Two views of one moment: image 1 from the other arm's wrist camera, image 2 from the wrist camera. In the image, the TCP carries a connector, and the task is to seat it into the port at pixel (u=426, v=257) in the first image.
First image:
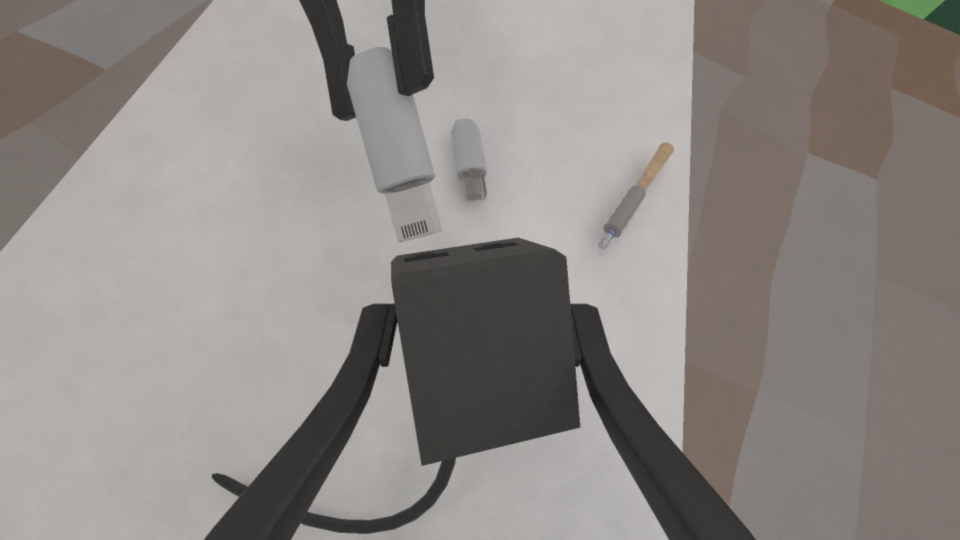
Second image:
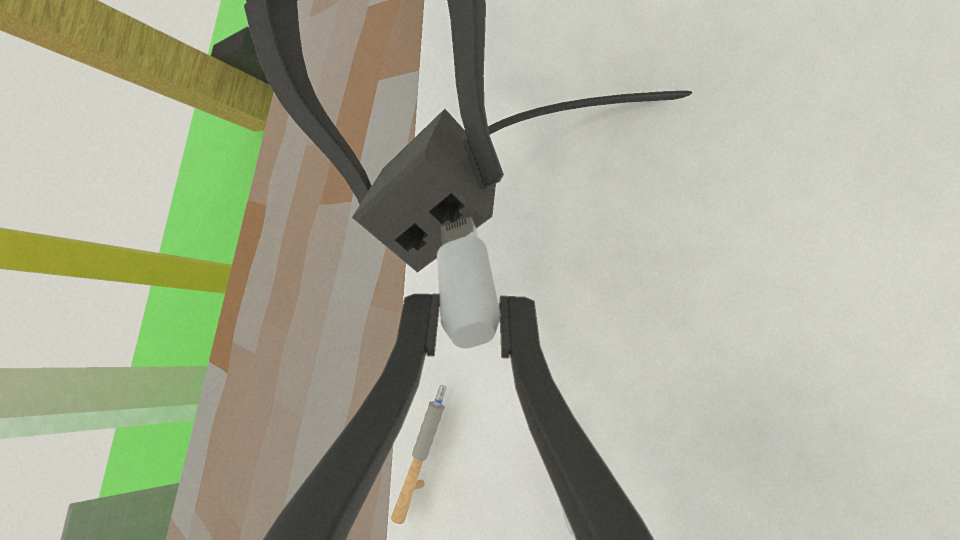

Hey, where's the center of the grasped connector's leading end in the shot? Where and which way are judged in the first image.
(420, 236)
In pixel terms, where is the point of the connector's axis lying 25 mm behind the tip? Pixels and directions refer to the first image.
(397, 151)
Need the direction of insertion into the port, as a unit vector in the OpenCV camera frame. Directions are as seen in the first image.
[0.12, 0.97, 0.19]
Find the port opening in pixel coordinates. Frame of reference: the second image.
(446, 209)
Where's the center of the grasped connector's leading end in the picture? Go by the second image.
(458, 228)
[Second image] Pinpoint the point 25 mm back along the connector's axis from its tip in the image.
(464, 272)
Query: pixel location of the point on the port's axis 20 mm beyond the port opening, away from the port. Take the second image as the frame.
(438, 238)
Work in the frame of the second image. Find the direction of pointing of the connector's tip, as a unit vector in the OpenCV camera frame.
[-0.11, -0.63, 0.76]
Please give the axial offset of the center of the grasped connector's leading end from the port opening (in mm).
5.0
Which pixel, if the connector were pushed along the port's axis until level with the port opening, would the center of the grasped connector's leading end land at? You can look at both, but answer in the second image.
(460, 221)
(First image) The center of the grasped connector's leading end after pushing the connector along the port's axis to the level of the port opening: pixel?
(423, 253)
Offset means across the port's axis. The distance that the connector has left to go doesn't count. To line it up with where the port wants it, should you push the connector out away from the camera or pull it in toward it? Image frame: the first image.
Pull in
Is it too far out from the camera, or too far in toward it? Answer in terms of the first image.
Too far out from the camera, 7.0 mm.
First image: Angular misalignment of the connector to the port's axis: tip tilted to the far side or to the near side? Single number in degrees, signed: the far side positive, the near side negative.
-9
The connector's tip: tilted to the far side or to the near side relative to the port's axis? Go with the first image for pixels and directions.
near side
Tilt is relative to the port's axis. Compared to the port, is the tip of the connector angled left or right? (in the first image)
Right.
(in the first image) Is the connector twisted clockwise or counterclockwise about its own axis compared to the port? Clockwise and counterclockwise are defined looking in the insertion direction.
clockwise
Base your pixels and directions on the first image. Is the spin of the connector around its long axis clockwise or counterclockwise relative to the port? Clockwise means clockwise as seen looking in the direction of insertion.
clockwise
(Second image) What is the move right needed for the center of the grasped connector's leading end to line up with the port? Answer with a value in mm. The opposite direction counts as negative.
-6.1
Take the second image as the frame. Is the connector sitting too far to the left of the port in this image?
No
